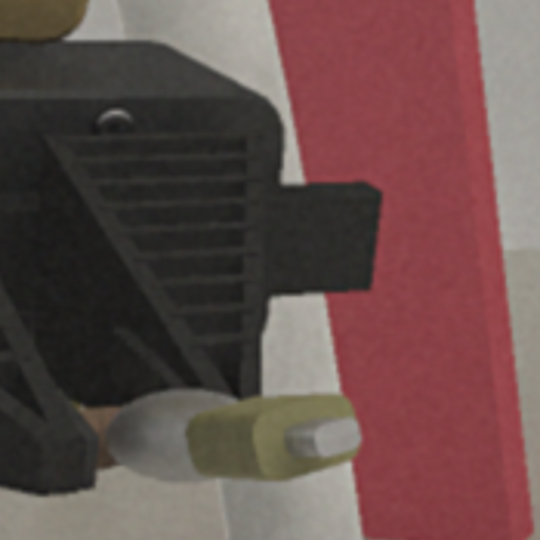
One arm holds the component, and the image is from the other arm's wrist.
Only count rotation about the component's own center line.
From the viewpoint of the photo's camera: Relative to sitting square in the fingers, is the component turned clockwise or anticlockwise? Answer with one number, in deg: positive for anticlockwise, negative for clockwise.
9
